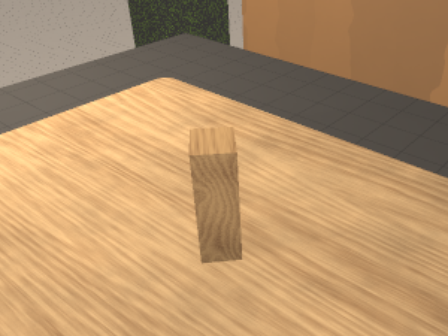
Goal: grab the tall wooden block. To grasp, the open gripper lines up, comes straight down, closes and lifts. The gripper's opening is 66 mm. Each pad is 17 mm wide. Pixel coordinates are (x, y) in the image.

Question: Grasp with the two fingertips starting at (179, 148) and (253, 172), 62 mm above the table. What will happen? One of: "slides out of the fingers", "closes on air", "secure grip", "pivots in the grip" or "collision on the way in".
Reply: slides out of the fingers
